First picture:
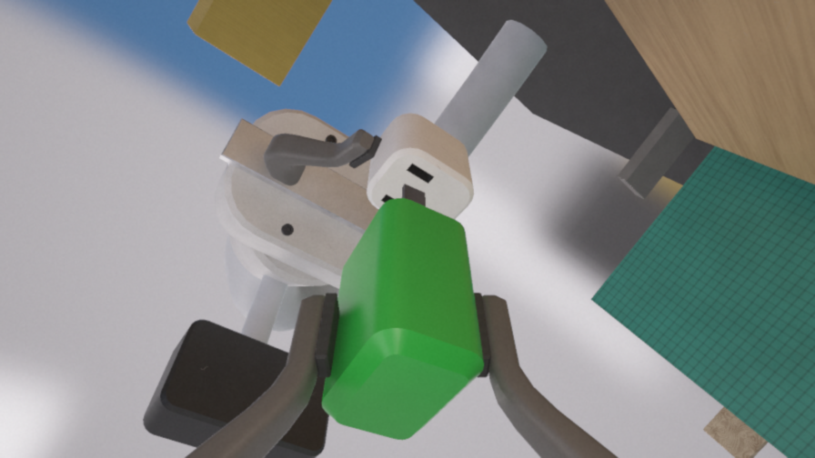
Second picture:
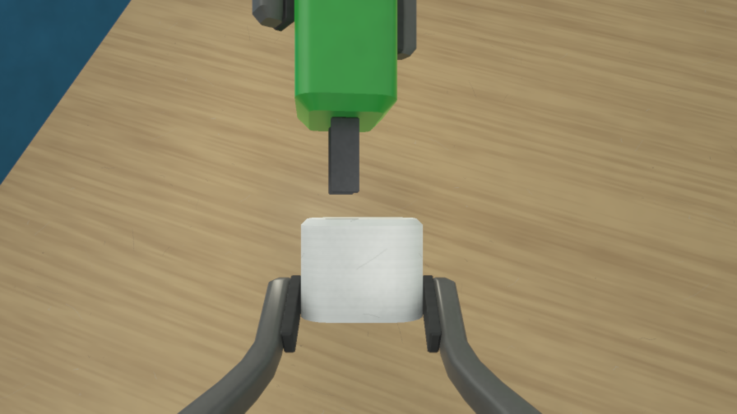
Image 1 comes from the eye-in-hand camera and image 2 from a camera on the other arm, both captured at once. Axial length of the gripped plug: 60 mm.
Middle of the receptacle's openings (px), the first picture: (407, 188)
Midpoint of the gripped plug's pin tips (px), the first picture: (402, 206)
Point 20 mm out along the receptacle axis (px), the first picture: (406, 233)
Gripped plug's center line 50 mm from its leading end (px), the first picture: (399, 356)
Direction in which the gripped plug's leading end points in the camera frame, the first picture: [0.00, -0.63, 0.78]
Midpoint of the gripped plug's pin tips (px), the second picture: (342, 193)
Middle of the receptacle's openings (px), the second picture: (343, 218)
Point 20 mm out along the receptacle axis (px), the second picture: (343, 135)
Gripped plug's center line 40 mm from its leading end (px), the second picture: (342, 26)
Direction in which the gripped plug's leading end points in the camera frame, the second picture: [0.00, 1.00, 0.00]
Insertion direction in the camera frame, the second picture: [0.00, 1.00, 0.00]
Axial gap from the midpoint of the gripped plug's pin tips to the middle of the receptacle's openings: 6 mm
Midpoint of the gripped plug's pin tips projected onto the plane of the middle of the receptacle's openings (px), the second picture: (342, 218)
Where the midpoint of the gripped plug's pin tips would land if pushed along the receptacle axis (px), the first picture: (402, 193)
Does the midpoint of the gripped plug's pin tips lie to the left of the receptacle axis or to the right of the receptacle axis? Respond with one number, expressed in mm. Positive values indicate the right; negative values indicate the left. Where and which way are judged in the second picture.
0
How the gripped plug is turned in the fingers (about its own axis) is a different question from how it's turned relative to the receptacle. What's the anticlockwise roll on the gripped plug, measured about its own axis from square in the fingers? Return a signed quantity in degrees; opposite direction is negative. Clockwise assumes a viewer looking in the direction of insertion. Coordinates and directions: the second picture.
-28.3
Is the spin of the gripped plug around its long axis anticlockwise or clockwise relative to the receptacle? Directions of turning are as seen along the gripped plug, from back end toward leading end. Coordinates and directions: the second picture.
Anticlockwise
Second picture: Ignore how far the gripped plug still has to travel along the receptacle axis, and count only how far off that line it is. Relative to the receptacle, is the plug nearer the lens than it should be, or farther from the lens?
Nearer
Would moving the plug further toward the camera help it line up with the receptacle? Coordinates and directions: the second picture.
No
